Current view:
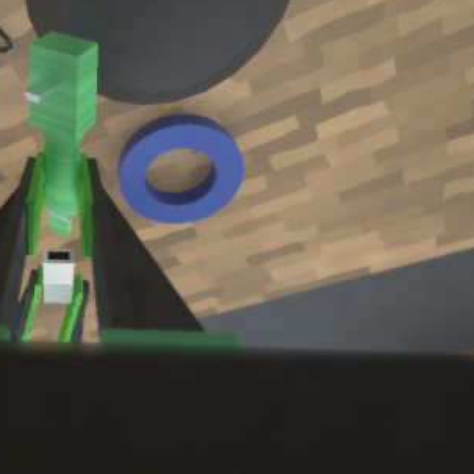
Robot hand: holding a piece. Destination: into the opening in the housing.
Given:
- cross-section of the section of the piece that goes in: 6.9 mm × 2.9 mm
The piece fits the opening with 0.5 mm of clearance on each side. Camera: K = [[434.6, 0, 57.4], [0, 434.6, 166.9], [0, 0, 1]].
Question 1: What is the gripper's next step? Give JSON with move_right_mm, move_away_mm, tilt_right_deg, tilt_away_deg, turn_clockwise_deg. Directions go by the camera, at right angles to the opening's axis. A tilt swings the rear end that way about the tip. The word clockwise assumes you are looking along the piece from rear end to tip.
{"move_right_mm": -0.5, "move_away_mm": 4.1, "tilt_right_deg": 0, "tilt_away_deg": 0, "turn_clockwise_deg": -31}
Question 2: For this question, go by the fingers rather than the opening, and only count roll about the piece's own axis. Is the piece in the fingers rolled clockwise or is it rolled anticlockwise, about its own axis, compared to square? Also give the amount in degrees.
Clockwise, 31 deg
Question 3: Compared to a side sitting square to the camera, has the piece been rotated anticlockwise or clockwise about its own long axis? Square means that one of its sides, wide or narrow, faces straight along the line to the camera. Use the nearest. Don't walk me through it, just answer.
Clockwise
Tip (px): (60, 231)
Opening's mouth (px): (58, 255)
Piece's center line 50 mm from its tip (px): (63, 97)
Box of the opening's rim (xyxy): [47, 251, 69, 260]
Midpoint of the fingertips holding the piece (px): (61, 173)
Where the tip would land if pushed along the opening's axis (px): (59, 264)
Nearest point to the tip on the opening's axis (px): (59, 222)
